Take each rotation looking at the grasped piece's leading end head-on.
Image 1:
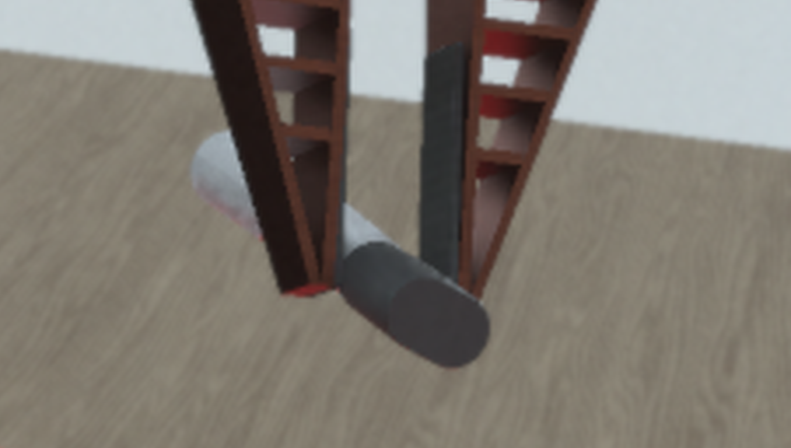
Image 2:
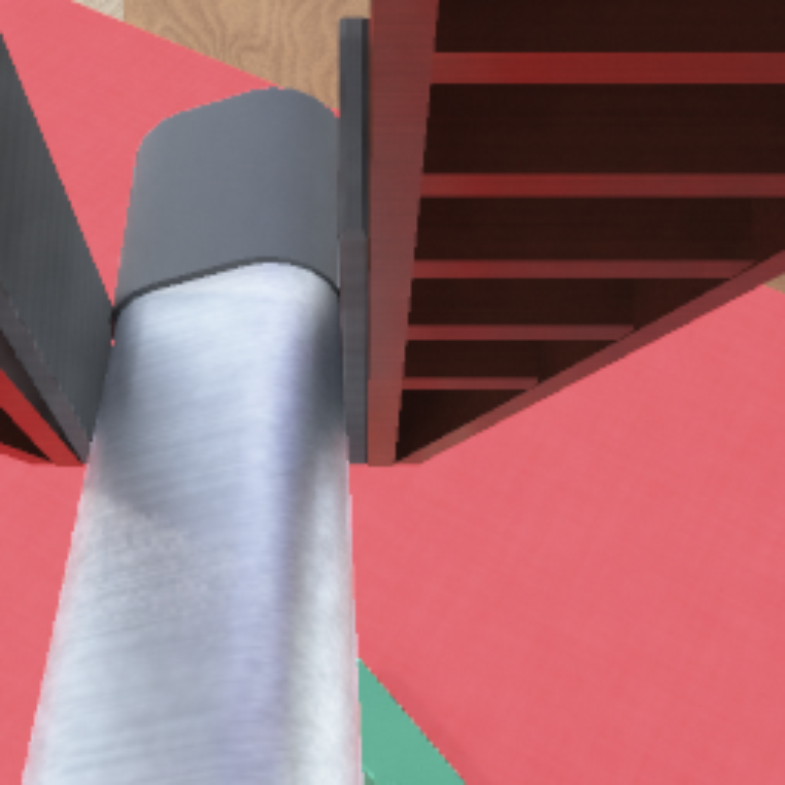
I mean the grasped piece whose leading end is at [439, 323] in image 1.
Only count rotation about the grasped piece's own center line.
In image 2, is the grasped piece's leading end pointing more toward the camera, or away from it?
Away
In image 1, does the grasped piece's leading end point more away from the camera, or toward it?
Toward
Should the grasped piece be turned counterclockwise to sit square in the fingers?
Yes
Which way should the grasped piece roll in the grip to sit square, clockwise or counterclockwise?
Counterclockwise
